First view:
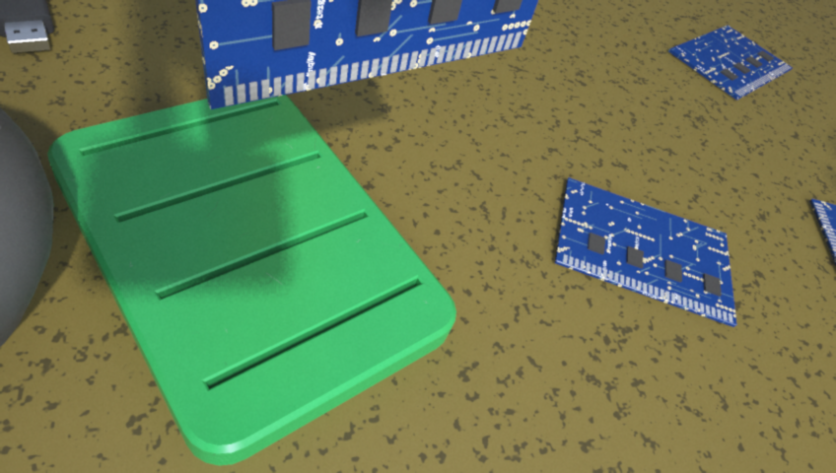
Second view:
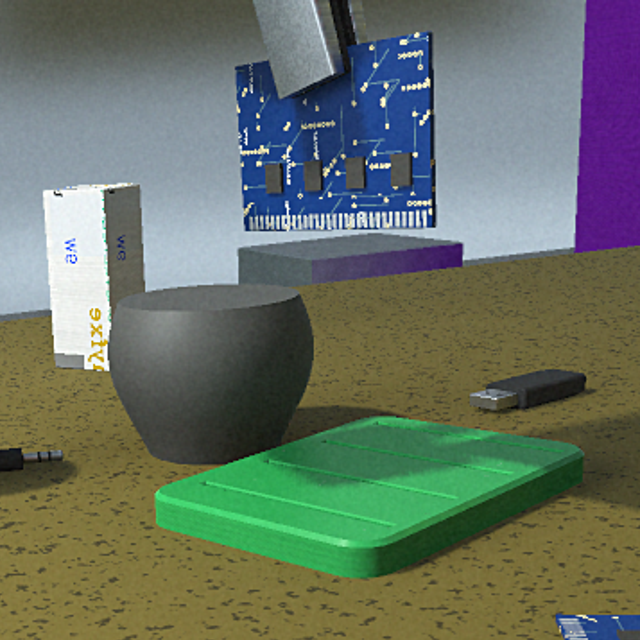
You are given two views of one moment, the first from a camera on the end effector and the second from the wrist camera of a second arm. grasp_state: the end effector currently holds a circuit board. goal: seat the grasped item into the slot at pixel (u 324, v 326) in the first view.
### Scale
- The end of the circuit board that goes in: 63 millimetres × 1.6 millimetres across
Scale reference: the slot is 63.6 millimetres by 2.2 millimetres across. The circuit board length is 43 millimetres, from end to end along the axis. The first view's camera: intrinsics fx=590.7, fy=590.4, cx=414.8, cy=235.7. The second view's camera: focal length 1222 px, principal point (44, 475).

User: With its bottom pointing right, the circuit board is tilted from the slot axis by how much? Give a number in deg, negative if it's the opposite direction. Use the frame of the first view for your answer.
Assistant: 1.8
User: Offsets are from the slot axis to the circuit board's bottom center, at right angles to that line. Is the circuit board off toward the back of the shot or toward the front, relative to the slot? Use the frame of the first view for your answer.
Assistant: Toward the back
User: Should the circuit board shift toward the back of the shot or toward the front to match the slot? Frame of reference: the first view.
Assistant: Toward the front
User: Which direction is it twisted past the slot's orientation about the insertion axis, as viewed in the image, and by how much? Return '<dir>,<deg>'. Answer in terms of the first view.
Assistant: clockwise,6.4
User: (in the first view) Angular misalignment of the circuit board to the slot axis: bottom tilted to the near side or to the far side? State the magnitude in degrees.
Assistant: far side, 1.5°
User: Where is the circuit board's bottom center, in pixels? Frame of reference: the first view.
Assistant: (383, 72)
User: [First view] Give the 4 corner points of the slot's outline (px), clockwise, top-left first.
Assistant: (207, 379), (416, 277), (420, 283), (211, 387)
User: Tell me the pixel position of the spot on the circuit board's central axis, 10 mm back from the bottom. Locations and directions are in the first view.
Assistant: (391, 23)
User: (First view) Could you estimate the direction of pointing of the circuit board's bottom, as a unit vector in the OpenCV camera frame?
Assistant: [-0.18, 0.61, 0.77]
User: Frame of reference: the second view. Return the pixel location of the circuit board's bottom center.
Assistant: (332, 229)
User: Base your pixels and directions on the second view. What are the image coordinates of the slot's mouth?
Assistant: (290, 502)
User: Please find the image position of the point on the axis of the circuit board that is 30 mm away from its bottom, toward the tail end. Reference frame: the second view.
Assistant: (327, 106)
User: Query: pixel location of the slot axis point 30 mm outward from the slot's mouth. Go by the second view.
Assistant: (289, 394)
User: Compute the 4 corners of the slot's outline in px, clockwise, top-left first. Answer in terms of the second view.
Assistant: (202, 483), (207, 482), (392, 523), (387, 525)
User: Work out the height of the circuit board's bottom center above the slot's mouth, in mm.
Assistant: 72.3 mm
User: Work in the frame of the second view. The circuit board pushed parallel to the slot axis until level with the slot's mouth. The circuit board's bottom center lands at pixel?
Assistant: (334, 501)
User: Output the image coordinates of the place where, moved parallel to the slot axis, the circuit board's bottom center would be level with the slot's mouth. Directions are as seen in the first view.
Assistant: (338, 292)
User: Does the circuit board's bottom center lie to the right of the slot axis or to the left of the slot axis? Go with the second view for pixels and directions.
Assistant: right
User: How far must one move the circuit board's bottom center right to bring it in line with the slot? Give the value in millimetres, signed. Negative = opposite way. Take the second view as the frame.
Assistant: -11.6
